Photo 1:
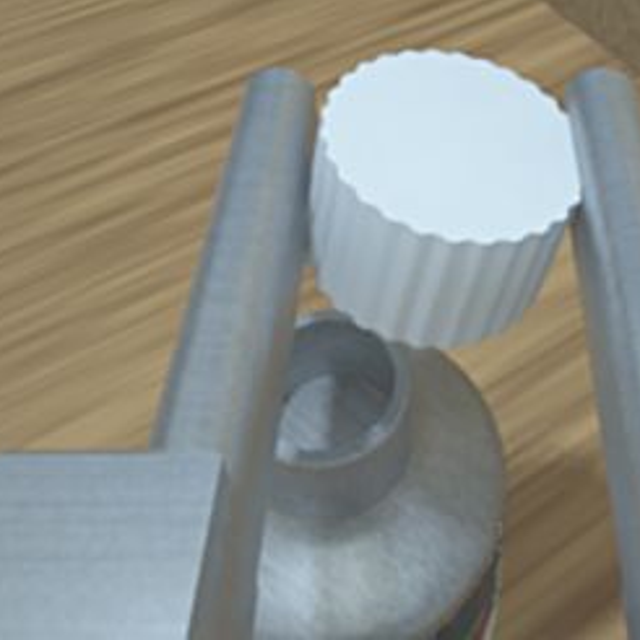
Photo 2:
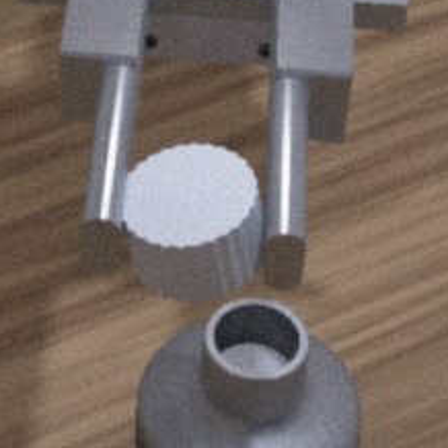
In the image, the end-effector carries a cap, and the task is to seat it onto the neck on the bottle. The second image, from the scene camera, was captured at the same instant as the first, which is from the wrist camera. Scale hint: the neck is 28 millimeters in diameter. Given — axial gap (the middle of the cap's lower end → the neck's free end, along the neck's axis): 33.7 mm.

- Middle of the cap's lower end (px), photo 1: (425, 240)
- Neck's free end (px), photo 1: (324, 380)
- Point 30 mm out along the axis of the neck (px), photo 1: (308, 261)
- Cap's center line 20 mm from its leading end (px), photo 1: (455, 138)
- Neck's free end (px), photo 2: (256, 337)
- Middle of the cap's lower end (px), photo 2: (200, 249)
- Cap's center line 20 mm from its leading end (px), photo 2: (187, 195)
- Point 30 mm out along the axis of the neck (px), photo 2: (265, 262)
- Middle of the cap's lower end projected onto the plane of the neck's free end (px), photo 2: (193, 334)
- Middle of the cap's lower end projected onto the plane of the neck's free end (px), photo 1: (427, 376)

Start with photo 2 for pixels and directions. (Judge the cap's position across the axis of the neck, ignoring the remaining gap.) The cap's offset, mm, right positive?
-17 mm

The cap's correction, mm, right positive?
17 mm

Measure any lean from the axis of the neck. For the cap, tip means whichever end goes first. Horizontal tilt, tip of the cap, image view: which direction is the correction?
Left

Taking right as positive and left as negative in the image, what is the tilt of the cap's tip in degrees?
12°

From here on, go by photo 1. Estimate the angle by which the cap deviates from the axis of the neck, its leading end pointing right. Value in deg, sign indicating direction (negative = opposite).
-12

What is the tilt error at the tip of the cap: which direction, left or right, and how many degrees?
Left, 12°
